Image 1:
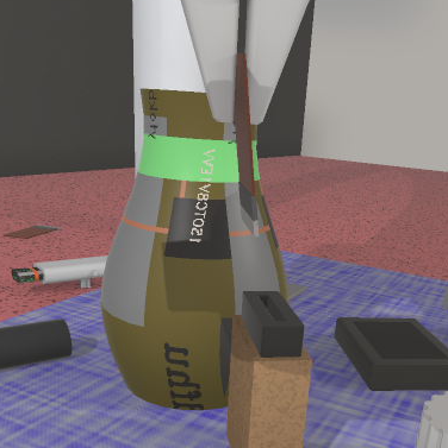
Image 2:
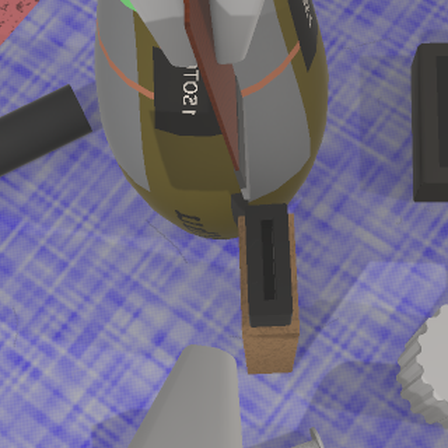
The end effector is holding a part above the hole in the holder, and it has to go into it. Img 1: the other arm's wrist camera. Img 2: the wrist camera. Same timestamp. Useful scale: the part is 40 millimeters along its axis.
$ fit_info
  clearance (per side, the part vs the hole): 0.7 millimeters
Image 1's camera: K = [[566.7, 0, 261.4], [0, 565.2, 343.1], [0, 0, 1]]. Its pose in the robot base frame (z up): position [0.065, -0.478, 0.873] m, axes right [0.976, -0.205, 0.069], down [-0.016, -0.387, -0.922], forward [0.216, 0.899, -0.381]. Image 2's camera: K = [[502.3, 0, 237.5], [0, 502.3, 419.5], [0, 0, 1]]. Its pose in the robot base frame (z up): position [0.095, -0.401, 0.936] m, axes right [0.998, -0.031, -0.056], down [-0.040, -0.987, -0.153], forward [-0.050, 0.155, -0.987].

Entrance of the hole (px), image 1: [271, 307]
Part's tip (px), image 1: [249, 226]
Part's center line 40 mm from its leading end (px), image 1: [237, 55]
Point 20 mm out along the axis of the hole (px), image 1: [277, 228]
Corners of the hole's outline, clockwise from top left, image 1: [258, 295], [267, 295], [285, 321], [275, 321]
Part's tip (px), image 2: [245, 155]
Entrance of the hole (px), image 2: [268, 258]
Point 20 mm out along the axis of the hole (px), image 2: [268, 209]
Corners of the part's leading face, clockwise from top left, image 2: [240, 113], [246, 112], [250, 198], [244, 199]
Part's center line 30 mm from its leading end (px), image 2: [206, 29]
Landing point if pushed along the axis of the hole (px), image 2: [248, 205]
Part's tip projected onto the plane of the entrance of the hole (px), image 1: [245, 291]

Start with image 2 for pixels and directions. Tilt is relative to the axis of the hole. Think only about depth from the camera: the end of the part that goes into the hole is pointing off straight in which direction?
Away from the camera

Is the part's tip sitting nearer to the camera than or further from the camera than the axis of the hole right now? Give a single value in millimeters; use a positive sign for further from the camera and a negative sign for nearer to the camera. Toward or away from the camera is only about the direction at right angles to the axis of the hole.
13.5

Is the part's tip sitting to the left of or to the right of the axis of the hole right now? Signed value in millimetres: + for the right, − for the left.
-4.2

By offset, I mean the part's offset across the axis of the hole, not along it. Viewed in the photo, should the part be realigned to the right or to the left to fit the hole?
Right

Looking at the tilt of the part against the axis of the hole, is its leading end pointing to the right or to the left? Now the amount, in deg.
Right, 8°

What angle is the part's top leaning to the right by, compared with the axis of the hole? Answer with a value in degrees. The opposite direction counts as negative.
-8

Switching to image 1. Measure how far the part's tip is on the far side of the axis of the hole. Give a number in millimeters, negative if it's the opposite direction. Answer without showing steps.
12.3

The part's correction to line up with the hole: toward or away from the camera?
Toward

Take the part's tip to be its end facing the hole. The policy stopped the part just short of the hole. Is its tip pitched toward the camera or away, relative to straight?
Its tip is pitched away from the camera.

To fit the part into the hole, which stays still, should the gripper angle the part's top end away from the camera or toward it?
Angle the top end 5 degrees away from the camera.
